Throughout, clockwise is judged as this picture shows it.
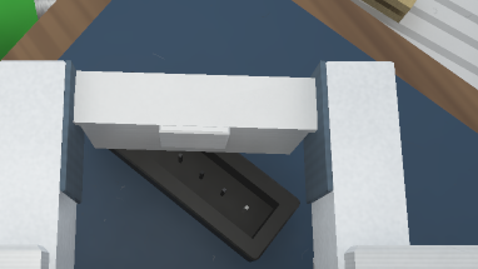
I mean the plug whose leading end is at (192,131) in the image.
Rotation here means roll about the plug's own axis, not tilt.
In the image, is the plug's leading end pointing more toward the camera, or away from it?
away

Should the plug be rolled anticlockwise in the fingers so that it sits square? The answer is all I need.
yes
